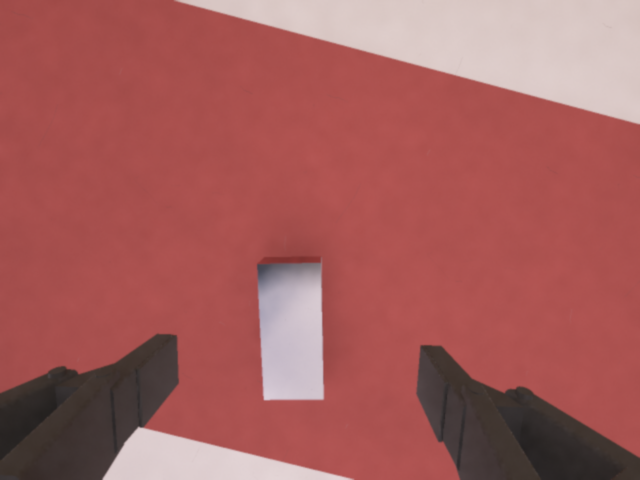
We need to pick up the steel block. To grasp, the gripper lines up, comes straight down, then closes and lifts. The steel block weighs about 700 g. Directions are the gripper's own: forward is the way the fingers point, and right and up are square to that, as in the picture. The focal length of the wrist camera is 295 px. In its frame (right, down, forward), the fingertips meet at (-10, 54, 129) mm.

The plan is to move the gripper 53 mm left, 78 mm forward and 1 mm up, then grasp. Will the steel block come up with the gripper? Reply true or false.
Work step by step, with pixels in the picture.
Open fingertips: (159, 294) and (307, 300)
Their height above the table: 12 mm
Way in: a finger hits the steel block at (307, 289).
Answer: false

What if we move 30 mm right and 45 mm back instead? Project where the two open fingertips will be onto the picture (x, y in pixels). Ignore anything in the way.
(203, 447) and (572, 465)

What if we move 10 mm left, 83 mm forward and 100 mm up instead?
(220, 152) and (377, 157)

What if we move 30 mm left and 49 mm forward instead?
(169, 313) and (342, 320)

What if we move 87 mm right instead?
(377, 367) and (622, 378)
